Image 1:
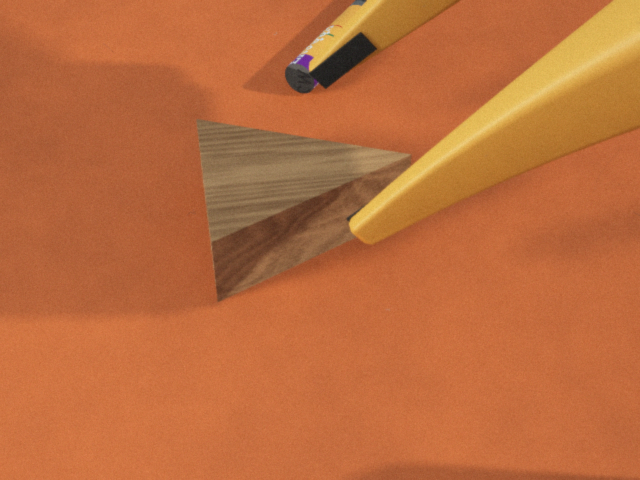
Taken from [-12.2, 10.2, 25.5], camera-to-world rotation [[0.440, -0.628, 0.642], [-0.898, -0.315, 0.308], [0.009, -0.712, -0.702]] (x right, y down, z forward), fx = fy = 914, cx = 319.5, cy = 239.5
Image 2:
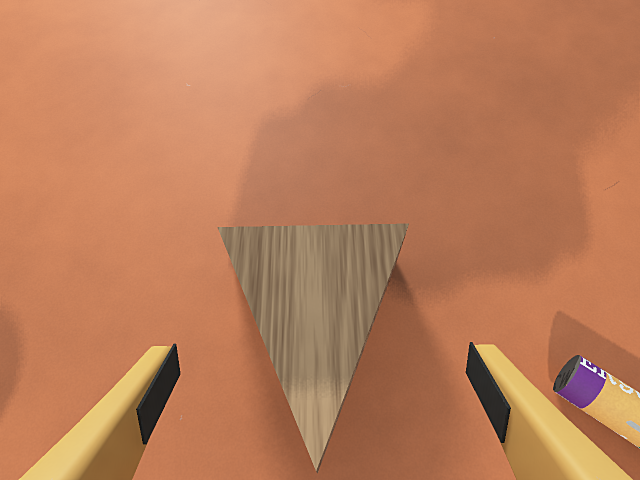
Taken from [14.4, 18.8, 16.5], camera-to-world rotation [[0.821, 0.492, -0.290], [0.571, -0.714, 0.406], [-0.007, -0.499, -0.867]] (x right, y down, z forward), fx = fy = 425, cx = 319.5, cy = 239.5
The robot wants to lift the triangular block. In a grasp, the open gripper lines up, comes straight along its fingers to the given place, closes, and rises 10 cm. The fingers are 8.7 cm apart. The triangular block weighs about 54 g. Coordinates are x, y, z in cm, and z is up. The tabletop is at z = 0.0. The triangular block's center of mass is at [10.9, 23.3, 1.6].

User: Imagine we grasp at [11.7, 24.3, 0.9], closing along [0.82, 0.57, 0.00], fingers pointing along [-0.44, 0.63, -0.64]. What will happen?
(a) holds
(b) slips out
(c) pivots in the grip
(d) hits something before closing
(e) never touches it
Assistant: a
